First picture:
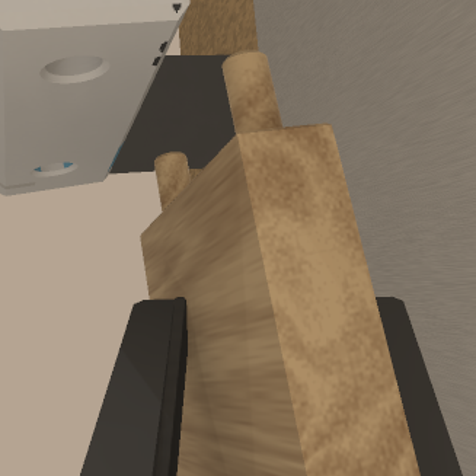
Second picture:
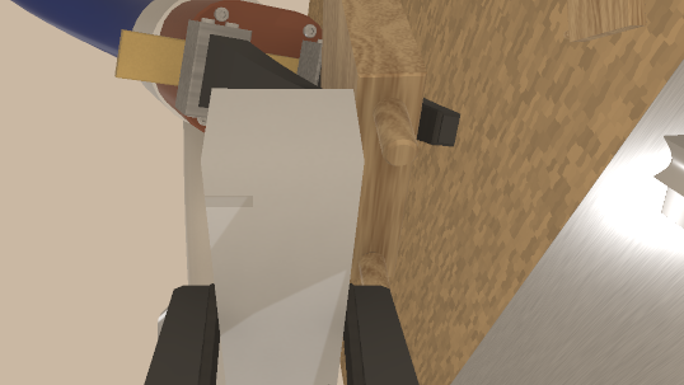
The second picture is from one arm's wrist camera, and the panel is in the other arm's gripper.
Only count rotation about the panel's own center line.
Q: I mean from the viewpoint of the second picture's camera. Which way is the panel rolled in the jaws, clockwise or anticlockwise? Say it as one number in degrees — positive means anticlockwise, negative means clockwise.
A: 20.7
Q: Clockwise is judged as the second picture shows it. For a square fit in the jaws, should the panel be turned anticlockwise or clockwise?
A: Clockwise
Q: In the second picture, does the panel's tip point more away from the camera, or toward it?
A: Toward
